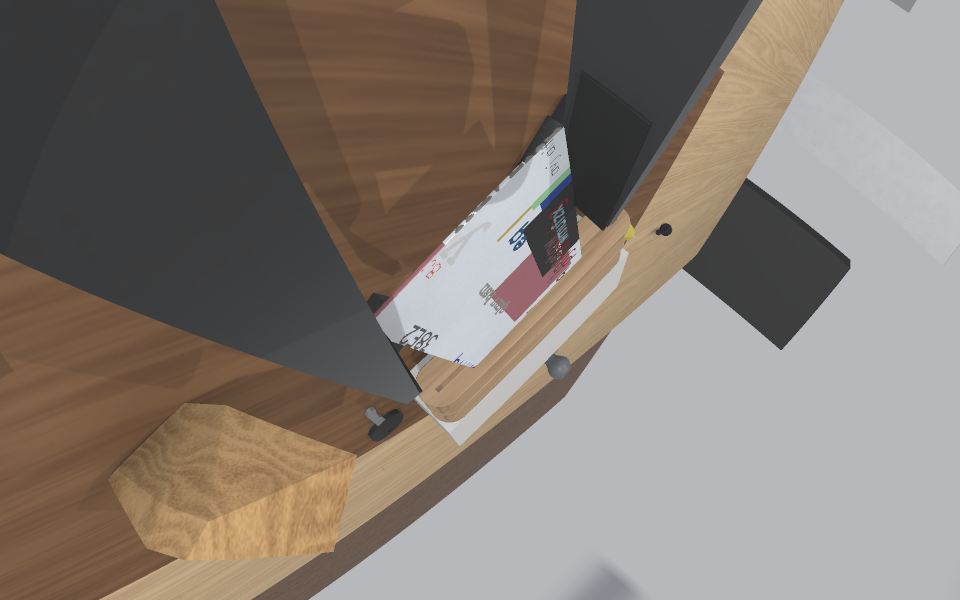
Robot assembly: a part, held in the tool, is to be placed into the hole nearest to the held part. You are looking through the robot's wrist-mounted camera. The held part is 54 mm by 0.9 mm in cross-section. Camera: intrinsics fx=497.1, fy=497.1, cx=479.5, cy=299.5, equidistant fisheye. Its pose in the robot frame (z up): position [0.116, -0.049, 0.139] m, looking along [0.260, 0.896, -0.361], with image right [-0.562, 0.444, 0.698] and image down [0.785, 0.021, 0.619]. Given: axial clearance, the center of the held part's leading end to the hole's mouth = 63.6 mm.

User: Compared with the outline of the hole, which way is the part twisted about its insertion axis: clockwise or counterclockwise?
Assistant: It's twisted clockwise.
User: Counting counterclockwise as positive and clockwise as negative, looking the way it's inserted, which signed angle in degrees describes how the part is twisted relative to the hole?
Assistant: -2.2°
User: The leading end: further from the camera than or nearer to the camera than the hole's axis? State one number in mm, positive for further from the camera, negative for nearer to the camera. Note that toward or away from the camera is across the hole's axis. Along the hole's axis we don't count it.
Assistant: -12
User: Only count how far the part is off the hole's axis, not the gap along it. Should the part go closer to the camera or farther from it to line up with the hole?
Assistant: Farther
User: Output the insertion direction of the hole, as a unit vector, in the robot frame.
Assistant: [0.53, 0.85, 0.00]
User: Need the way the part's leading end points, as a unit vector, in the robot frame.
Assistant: [0.28, 0.96, -0.05]
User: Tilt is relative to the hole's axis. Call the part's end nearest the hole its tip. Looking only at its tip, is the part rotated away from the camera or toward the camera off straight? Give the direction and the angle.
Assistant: Away from the camera, 12.1°
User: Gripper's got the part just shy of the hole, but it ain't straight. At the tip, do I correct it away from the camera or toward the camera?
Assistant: Toward
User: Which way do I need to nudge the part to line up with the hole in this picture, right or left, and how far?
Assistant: Left, 21 mm
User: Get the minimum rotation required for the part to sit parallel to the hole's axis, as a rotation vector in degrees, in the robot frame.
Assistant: [3, -2, -15]
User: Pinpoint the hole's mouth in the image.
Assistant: (479,350)
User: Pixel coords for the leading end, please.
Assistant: (527,311)
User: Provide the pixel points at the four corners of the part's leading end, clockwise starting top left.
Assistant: (577,258), (578,259), (476,365), (475,363)
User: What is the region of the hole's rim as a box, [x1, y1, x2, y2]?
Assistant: [434, 309, 522, 392]
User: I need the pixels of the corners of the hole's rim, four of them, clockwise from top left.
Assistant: (434,388), (518,309), (522,312), (438,392)
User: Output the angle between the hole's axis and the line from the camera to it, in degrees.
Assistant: 20.4°
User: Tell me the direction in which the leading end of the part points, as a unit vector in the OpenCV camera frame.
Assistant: [0.23, 0.21, 0.95]
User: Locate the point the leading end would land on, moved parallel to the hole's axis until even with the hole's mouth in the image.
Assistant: (526,367)
